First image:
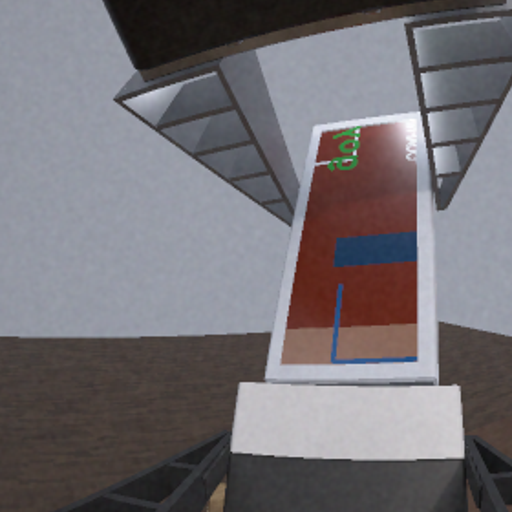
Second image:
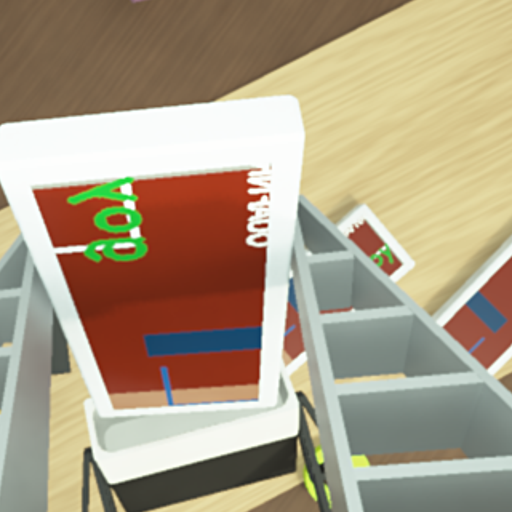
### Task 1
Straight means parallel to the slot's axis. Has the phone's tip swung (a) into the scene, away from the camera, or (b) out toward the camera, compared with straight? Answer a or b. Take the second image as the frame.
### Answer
a
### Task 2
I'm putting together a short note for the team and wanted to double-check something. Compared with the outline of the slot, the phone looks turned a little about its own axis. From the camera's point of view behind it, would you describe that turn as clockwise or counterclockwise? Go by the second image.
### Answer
Clockwise
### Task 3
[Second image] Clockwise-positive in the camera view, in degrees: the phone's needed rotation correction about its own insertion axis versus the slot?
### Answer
-11°
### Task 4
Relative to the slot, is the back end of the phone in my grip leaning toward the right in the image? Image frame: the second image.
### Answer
Yes
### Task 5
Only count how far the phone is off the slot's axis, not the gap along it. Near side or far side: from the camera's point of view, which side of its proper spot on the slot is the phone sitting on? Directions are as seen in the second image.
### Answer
Far side
